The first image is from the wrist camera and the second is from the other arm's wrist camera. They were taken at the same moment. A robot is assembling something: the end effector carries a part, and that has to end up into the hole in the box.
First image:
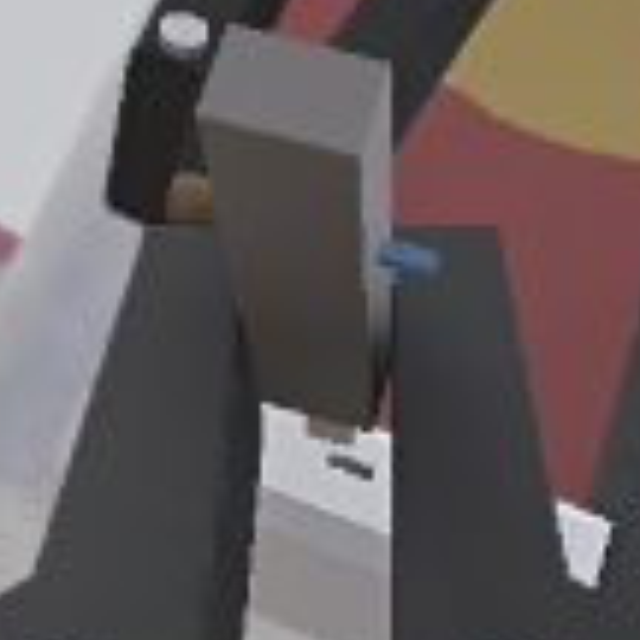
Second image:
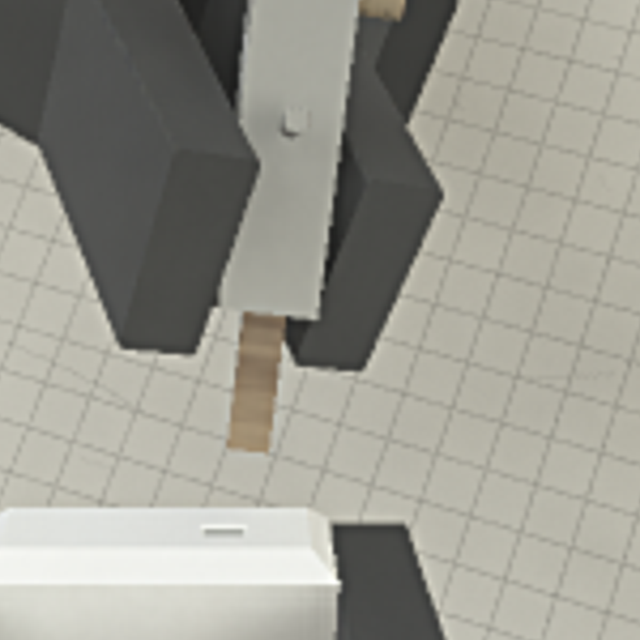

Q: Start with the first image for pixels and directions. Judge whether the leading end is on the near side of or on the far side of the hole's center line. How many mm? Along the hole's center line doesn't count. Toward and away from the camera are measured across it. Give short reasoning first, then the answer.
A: The first image: leading end at [331, 435], hole at [350, 465]
The second image: leading end at [247, 450], hole at [224, 531]
Let g be the gap along the axis, d the offset away from the first image's camera, and s the offset to the right in the first image
s ≈ -2.1 mm
In the first image it looks 1.5 mm out along the axis: 0.53 g + 0.85 d + 0.01 s = 1.5
In the second image it looks 6.7 mm out along the axis: 0.89 g - 0.46 d - 0.03 s = 6.7
Solving: g = 6.3 mm, d = -2.2 mm
So: 2.2 mm to the near side

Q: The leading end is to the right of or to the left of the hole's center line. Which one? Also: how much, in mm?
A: 2.1 mm left

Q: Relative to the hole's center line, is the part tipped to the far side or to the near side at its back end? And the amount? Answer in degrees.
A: 17° to the near side

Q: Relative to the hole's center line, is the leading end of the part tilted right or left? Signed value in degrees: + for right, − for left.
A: 7
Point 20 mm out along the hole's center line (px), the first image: [404, 317]
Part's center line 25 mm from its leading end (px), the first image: [317, 307]
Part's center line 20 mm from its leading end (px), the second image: [277, 203]
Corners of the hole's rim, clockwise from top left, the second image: [201, 527], [245, 527], [246, 534], [201, 534]
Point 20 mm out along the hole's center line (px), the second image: [225, 300]
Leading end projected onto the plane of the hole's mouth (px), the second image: [246, 518]
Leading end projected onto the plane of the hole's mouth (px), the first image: [317, 479]

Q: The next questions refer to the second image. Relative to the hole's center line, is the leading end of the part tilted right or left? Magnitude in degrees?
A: 6° left

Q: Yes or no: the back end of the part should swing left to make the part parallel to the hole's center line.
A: Yes
